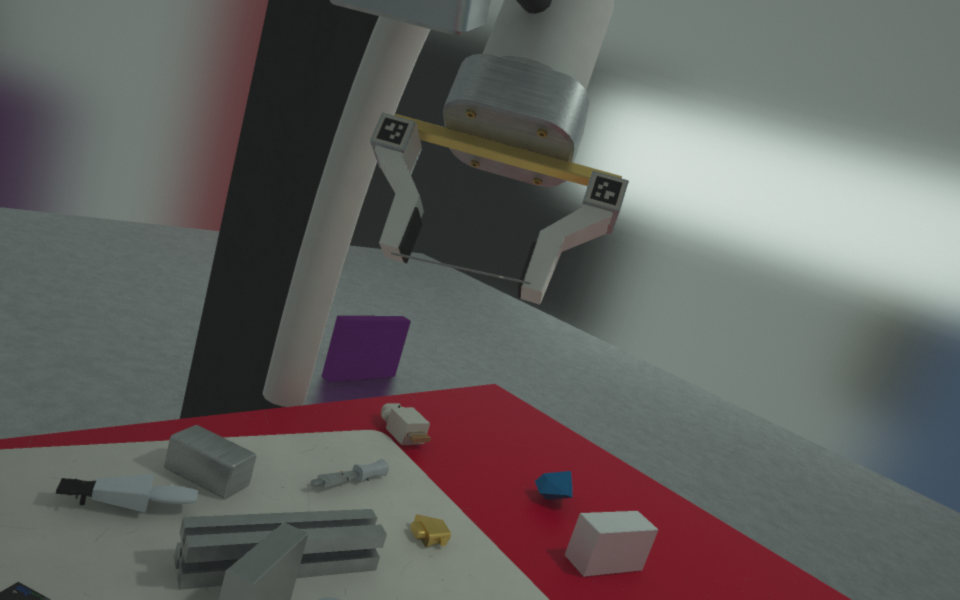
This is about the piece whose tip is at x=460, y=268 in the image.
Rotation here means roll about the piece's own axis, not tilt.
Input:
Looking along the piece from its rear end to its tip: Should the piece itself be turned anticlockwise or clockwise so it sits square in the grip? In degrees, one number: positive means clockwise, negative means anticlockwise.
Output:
-4.6
